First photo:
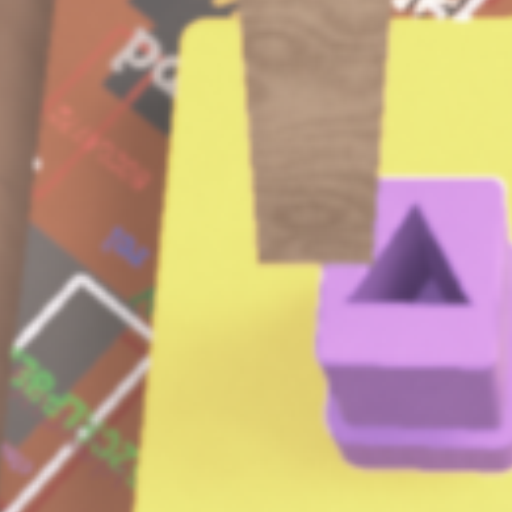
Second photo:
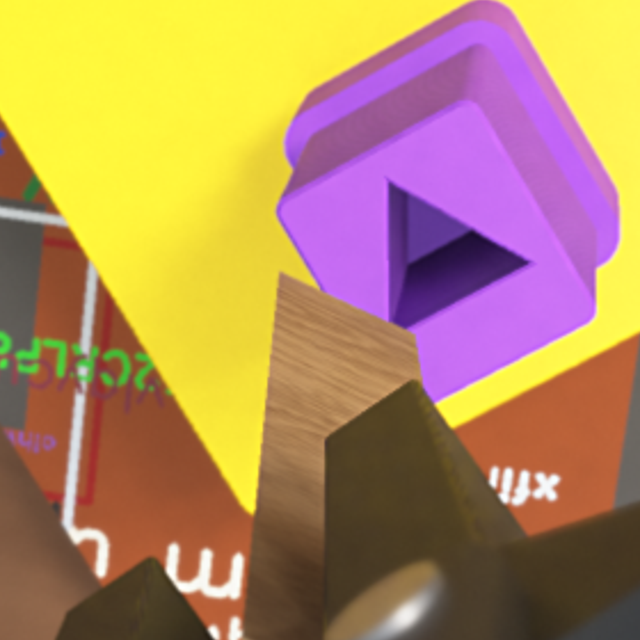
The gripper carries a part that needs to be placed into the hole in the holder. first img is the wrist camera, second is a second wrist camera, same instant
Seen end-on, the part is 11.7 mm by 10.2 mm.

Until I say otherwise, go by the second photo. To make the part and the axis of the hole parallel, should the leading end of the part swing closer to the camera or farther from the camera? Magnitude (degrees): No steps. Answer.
Closer, 7°
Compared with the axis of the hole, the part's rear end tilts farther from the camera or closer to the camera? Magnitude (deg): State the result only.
Closer, 7°
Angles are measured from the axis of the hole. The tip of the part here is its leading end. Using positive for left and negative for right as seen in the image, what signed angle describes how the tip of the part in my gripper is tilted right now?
4°
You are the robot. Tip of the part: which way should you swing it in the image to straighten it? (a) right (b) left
a
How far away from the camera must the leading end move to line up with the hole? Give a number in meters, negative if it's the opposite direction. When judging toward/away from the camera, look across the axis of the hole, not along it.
-0.0061
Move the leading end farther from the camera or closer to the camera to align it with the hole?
Closer
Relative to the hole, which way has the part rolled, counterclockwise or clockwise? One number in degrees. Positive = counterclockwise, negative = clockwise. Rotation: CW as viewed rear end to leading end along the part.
4
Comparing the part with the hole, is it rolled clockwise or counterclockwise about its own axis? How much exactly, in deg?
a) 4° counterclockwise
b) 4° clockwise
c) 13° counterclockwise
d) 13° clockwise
a
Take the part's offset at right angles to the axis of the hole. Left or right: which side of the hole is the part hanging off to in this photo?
left
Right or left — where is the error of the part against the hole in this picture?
Left
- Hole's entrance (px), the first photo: (409, 268)
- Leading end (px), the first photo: (315, 234)
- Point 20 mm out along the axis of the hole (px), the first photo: (389, 189)
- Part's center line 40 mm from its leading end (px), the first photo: (315, 26)
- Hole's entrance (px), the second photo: (435, 262)
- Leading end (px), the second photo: (328, 340)
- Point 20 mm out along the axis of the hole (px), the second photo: (417, 339)
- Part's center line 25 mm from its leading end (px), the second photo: (328, 418)
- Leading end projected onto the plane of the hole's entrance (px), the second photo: (339, 309)
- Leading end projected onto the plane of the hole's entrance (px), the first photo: (326, 264)
